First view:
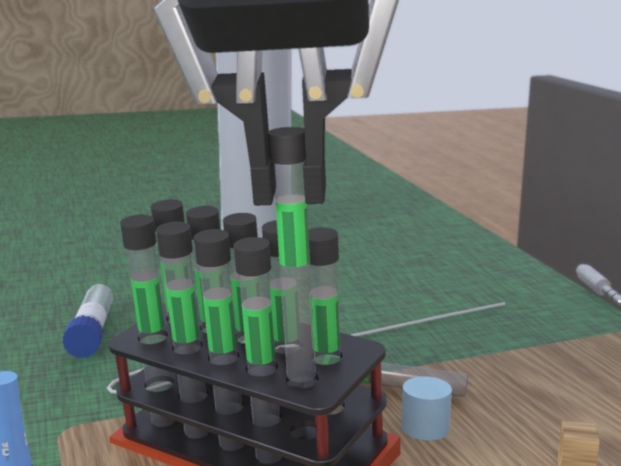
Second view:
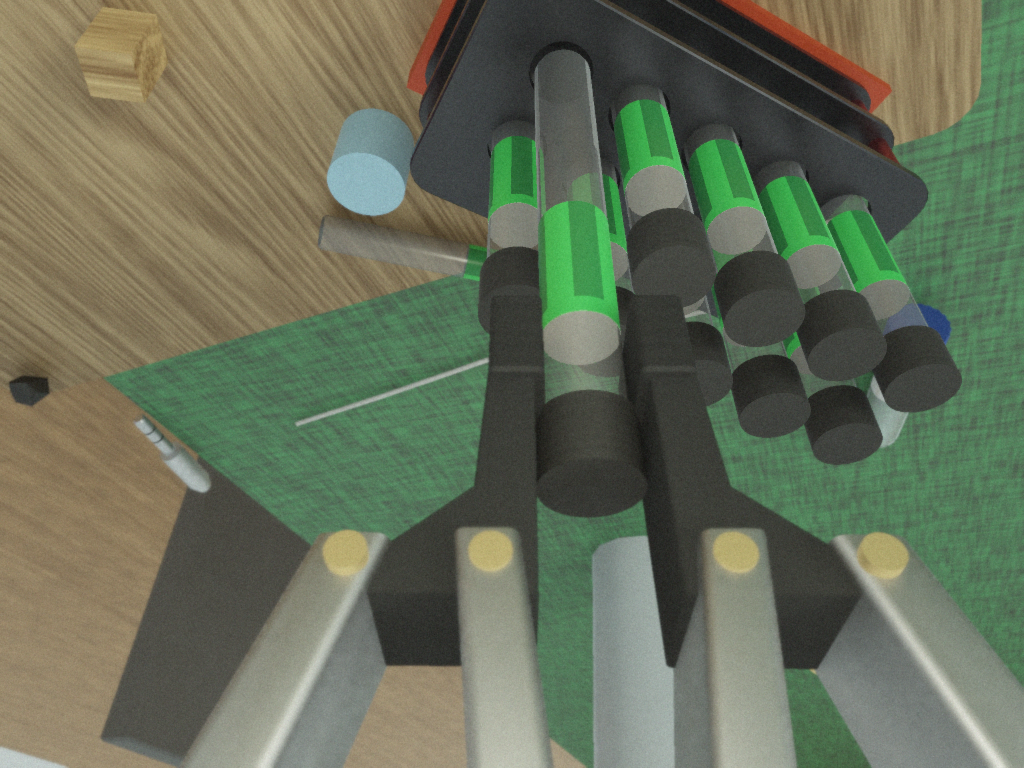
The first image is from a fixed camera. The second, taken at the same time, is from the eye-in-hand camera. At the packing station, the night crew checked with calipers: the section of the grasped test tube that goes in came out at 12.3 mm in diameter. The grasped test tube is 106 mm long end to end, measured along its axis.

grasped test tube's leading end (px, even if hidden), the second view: (561, 74)
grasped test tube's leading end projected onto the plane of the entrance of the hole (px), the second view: (561, 70)
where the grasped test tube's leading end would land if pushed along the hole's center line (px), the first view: (301, 379)
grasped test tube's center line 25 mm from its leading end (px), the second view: (566, 140)

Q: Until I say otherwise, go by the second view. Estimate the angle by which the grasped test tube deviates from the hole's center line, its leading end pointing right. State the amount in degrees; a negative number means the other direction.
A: 0

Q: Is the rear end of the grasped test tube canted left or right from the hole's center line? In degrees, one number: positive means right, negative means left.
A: 0

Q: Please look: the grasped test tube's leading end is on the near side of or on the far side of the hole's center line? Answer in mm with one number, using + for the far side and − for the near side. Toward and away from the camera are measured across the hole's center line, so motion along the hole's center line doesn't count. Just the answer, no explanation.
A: -0.6
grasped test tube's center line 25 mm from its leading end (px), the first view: (298, 322)
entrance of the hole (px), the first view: (302, 379)
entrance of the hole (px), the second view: (561, 73)

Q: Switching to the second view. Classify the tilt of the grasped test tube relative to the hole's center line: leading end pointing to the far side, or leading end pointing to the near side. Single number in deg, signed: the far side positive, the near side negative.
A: -3
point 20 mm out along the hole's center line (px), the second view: (564, 119)
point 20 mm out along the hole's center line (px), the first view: (299, 337)

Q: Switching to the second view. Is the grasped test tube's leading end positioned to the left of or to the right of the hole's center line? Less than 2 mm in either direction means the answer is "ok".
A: ok
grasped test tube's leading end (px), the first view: (301, 376)

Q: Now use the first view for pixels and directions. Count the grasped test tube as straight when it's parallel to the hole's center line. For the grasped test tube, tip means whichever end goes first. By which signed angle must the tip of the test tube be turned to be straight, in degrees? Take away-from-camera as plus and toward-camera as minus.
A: +3°
